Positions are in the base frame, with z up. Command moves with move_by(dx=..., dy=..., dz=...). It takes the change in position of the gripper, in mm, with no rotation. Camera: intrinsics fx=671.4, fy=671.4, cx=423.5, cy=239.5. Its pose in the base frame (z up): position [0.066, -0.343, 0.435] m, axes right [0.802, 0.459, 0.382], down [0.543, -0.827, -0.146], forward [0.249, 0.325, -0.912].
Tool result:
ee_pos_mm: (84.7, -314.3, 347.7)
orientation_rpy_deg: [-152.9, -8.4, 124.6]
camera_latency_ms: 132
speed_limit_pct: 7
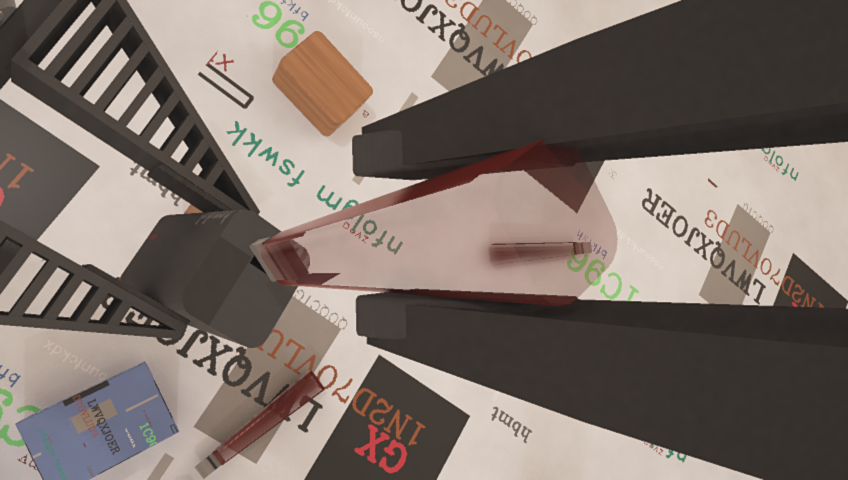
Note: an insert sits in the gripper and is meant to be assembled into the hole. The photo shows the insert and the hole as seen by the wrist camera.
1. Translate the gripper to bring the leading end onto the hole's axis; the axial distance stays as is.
move_by(dx=6.7, dy=1.8, dz=-2.0)
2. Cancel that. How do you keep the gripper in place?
move_by(dx=0.0, dy=0.0, dz=0.0)
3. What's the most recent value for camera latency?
132 ms
